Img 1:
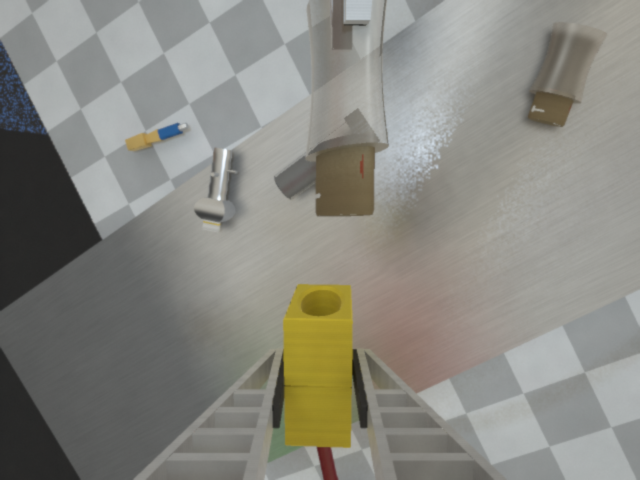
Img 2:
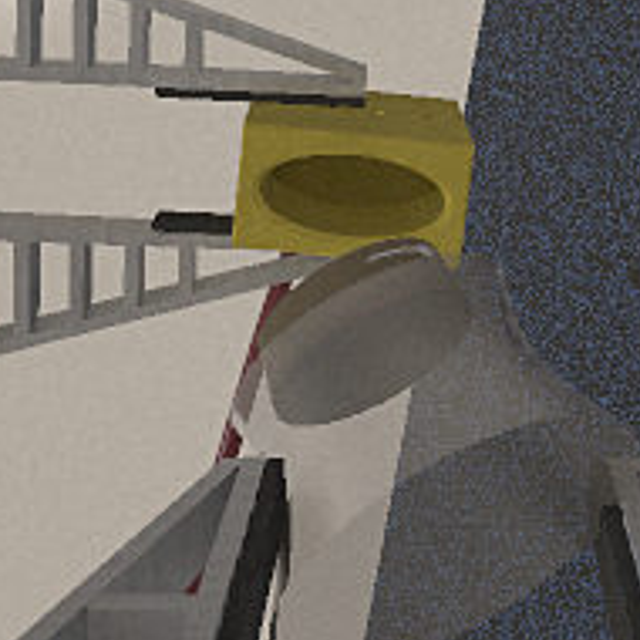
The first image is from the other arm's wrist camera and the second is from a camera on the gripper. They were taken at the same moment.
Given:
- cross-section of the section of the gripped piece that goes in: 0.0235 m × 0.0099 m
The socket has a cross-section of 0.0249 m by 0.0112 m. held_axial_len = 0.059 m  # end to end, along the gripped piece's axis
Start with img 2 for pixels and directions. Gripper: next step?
Swing the gripped piece's tail end 9° to the left, pivoting on its leading end. Turn it 35° clockwise, as seen from its tail end. Shift the gripped piece 0.1 cm to the right and 0.6 cm nearer to the camera. Then slide it straight in.

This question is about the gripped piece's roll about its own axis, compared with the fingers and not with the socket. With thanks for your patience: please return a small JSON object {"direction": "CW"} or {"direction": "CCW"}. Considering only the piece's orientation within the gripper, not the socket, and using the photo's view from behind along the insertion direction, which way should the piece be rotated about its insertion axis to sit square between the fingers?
{"direction": "CW"}

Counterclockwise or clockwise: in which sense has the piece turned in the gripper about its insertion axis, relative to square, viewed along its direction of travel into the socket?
Counterclockwise

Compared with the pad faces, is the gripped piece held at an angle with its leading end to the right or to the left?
Left
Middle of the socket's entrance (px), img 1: (321, 299)
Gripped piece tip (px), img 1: (342, 215)
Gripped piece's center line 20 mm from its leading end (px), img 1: (343, 140)
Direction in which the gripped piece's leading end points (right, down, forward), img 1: [-0.01, 1.00, 0.02]
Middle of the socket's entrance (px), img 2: (352, 197)
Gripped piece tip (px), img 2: (346, 295)
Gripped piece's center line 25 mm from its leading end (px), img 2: (383, 377)
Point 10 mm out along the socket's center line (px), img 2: (352, 217)
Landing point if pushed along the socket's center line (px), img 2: (347, 239)
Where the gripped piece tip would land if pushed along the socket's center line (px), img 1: (342, 299)

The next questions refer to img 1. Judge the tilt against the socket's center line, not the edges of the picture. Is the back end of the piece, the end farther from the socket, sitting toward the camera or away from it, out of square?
Away from it

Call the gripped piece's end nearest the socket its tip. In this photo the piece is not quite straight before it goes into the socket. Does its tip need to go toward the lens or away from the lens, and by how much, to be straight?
Away from the lens, 9°
